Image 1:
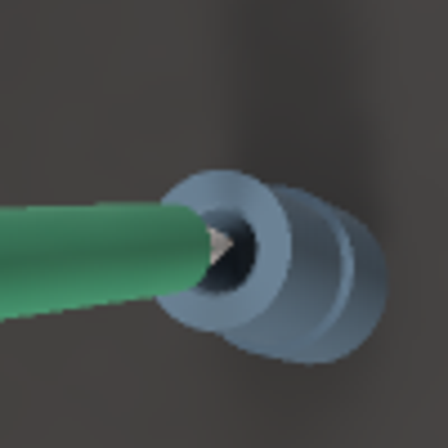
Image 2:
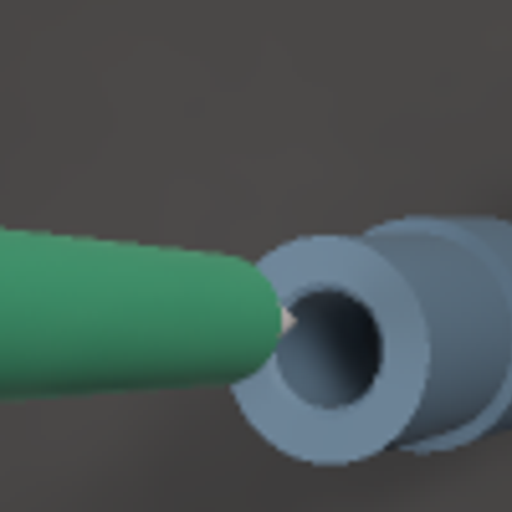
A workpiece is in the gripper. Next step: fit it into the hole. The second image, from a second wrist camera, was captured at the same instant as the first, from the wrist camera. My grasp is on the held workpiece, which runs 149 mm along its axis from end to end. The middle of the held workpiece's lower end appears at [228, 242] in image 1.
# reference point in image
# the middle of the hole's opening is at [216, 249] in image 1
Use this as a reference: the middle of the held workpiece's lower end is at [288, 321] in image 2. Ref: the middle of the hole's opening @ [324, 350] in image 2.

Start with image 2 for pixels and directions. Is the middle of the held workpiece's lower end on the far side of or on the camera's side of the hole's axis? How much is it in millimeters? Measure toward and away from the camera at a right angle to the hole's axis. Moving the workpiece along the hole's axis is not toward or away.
far side, 2 mm
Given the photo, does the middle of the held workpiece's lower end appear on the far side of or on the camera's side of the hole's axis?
far side
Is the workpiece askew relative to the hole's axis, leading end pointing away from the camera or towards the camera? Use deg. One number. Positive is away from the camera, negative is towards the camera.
10
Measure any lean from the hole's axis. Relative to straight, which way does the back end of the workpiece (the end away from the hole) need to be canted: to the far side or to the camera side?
Far side
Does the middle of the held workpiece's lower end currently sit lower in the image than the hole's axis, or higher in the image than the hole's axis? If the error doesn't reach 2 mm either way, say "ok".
higher
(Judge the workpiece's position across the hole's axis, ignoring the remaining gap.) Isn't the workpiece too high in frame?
Yes
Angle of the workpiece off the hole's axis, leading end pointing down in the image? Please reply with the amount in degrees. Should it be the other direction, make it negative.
2
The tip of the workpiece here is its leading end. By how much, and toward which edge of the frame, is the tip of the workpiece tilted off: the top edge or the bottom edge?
2° toward the bottom edge
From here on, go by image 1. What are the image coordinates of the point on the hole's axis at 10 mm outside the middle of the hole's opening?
[192, 241]
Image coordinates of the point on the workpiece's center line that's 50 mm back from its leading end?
[84, 255]
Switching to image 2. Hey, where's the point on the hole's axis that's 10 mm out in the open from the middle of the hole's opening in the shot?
[284, 356]
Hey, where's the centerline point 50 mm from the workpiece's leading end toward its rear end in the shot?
[110, 317]
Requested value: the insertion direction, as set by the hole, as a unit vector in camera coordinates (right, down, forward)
[0.48, -0.05, 0.87]
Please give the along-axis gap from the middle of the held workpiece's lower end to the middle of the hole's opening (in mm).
5 mm
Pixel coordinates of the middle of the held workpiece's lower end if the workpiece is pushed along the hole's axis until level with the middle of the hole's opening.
[307, 319]
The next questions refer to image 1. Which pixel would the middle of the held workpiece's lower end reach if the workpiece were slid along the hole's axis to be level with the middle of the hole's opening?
[239, 247]
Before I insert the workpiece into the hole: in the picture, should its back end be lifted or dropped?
Lifted
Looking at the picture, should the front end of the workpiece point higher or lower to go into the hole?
lower
